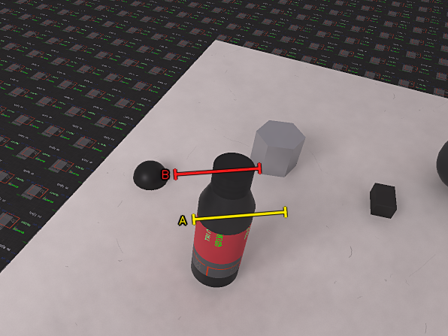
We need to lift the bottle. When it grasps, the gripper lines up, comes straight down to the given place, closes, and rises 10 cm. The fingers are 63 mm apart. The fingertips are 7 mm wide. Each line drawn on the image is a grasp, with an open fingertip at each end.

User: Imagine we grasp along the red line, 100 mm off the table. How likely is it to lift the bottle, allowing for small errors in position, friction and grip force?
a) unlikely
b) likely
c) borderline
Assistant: a
